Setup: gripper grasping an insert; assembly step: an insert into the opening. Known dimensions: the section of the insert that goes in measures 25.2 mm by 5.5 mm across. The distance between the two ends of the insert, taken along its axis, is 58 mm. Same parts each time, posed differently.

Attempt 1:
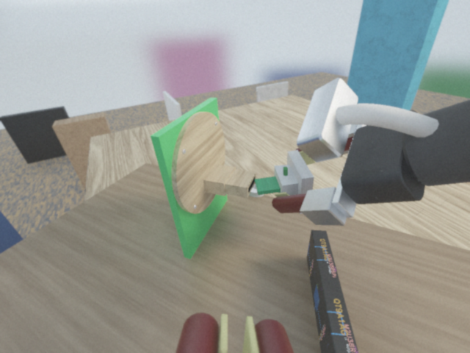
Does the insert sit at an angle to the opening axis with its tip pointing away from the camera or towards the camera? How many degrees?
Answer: towards, 18.6°

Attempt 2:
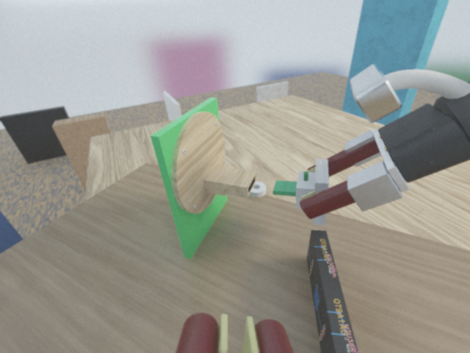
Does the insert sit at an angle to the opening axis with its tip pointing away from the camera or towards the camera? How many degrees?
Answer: towards, 0.2°

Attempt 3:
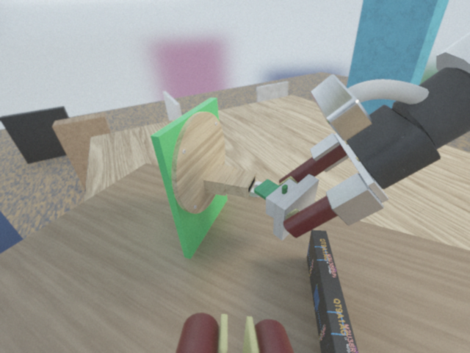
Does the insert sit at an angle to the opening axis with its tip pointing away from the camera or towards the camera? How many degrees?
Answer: away, 18.9°

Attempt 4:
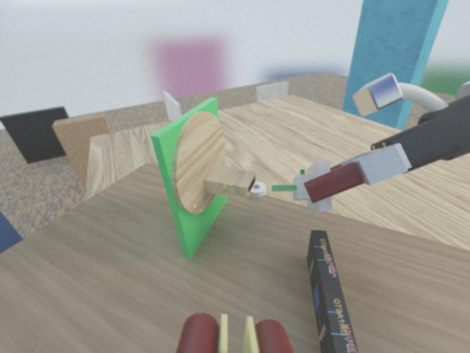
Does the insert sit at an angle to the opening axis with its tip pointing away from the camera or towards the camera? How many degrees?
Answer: towards, 12.6°

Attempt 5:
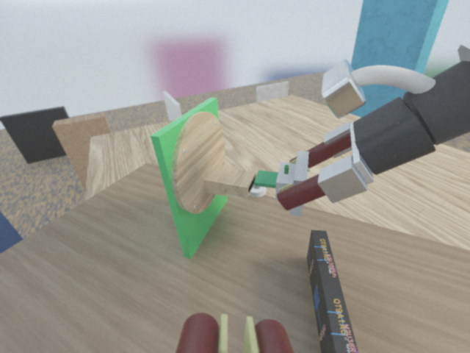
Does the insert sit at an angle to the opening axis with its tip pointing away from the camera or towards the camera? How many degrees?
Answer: towards, 4.0°

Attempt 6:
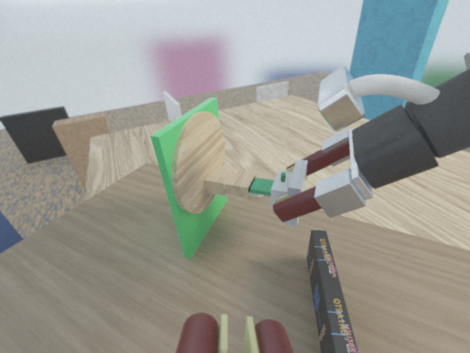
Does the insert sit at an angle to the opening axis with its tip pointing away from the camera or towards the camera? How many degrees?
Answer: 0.0°

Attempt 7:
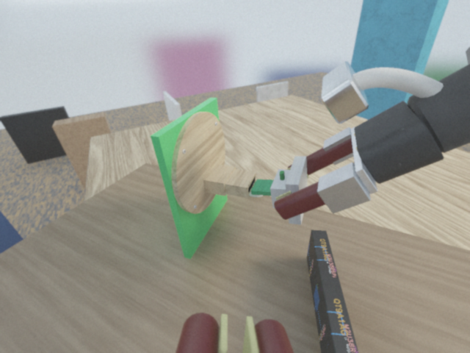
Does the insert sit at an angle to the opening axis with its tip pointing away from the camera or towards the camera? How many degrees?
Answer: away, 5.2°

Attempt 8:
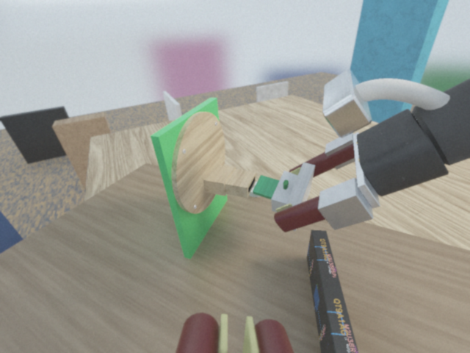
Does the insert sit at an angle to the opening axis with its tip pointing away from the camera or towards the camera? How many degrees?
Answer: away, 2.8°
